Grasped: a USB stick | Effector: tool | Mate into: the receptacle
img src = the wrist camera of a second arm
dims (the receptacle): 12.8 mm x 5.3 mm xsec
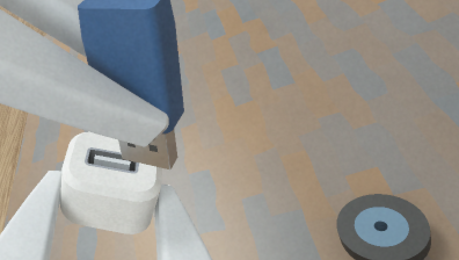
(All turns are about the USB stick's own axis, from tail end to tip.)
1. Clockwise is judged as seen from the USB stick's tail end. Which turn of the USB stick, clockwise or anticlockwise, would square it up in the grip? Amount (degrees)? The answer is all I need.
20° anticlockwise
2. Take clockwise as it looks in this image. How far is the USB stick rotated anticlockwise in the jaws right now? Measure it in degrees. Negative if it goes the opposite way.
-20
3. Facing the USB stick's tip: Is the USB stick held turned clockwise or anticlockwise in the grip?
anticlockwise
